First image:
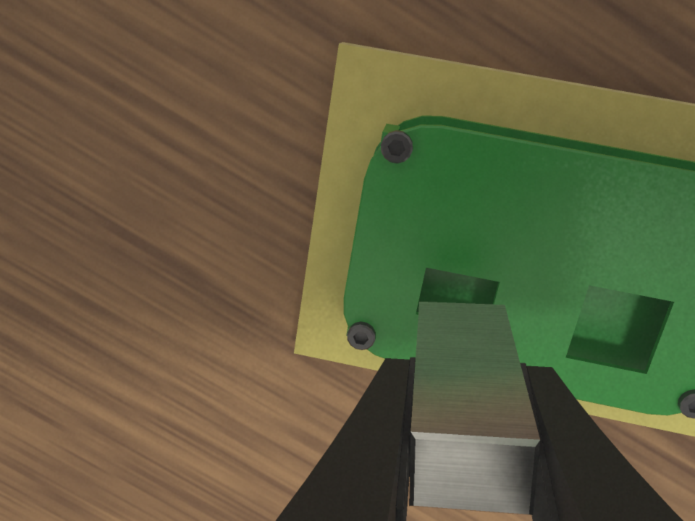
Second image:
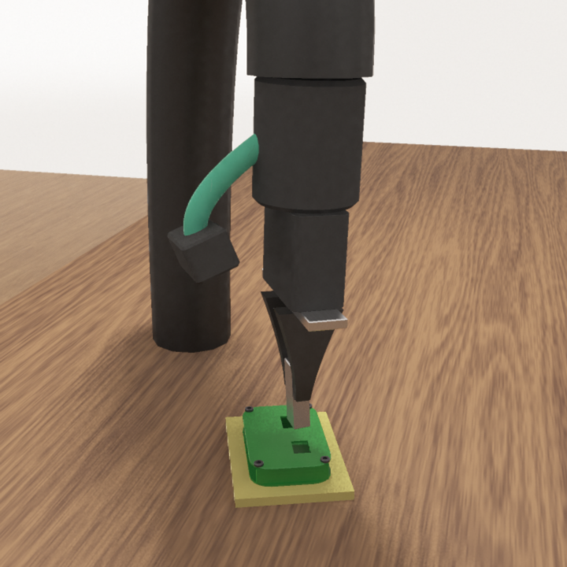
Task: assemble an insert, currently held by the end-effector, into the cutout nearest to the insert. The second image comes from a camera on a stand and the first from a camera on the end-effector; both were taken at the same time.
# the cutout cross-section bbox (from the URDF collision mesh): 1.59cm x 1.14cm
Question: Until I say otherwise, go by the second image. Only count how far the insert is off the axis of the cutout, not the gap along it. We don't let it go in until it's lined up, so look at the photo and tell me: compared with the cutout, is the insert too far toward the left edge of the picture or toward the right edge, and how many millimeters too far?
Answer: Toward the left edge, 1.8 mm

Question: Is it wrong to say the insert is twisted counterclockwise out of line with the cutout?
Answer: No

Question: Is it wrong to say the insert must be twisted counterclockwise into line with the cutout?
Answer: Yes

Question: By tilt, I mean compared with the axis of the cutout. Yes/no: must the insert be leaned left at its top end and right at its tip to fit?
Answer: no

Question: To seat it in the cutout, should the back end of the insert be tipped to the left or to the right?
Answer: right
